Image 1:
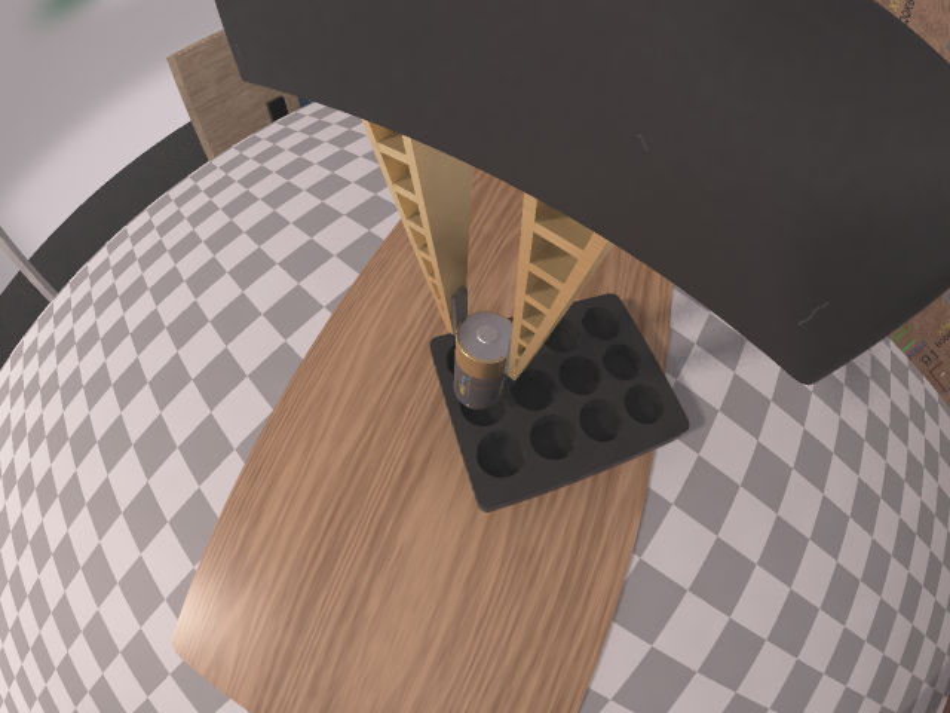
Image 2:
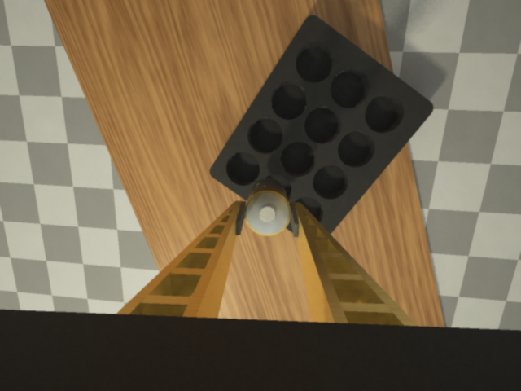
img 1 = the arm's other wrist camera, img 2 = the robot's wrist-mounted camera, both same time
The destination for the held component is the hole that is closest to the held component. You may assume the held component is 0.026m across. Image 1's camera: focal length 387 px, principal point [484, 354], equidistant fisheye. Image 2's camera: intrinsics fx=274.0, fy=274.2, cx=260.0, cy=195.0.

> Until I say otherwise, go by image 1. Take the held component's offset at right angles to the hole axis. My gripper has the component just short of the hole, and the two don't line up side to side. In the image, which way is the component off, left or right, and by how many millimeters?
Left, 3.1 mm

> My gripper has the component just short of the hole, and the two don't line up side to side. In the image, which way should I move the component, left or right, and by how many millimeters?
Right, 3.1 mm

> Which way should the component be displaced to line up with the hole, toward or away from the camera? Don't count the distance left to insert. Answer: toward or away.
toward

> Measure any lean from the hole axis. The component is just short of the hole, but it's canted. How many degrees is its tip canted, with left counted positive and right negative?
+4°

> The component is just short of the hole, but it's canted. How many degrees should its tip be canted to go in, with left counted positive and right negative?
-4°

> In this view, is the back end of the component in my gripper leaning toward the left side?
No
